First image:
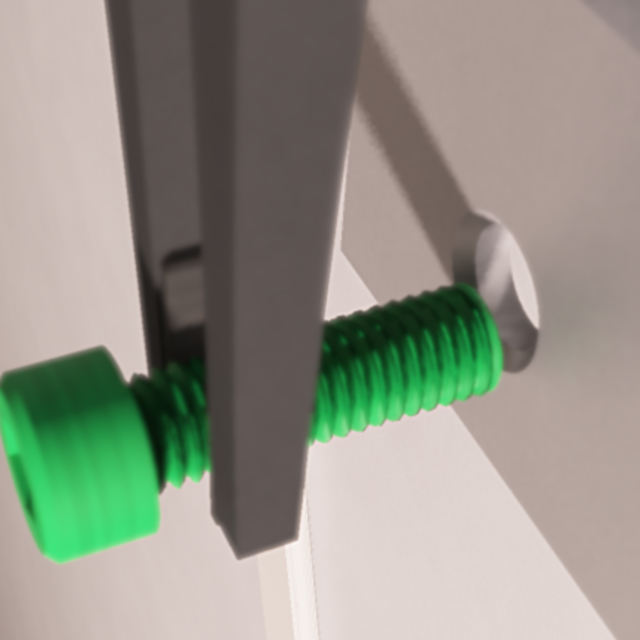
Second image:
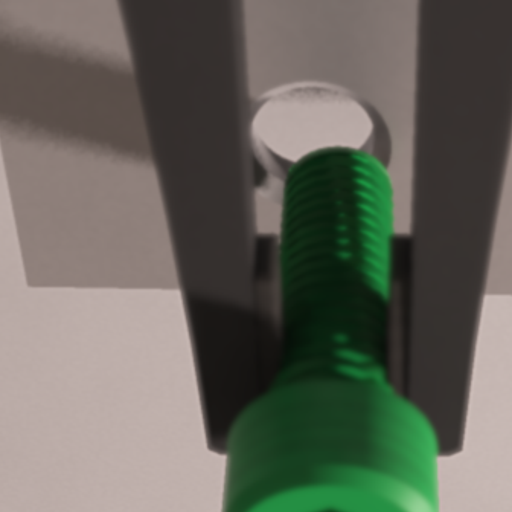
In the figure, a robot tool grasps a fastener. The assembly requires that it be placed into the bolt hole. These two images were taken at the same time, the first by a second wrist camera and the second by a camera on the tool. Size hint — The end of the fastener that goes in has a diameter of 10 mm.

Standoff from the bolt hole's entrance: 2.8 mm
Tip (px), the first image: (474, 336)

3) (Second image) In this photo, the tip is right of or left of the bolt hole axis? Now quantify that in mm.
Right, 2.4 mm

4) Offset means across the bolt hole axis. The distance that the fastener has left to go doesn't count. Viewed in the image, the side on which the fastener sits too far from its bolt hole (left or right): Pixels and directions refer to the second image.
Right
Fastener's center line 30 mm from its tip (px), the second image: (332, 439)
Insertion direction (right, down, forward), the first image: [0.93, -0.27, 0.25]
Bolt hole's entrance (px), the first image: (493, 292)
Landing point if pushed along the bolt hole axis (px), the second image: (338, 168)

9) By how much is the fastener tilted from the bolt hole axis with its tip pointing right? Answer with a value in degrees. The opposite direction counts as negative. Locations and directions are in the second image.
0

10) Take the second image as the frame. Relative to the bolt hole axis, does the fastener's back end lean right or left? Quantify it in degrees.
0°

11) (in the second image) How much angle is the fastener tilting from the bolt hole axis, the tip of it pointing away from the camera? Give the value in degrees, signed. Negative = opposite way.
0
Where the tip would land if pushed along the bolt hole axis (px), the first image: (503, 328)
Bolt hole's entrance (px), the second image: (312, 148)
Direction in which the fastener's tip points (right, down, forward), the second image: [0.02, -0.71, 0.70]

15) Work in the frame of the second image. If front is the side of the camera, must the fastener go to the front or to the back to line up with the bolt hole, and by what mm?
To the front, 2.1 mm.
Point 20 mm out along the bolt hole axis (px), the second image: (305, 301)
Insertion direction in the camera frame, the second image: [0.02, -0.71, 0.70]
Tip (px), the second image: (338, 187)
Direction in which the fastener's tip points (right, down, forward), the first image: [0.93, -0.27, 0.25]
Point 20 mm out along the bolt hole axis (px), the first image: (278, 353)

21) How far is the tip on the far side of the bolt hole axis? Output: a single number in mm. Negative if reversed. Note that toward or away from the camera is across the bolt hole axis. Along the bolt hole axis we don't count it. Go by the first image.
0.0
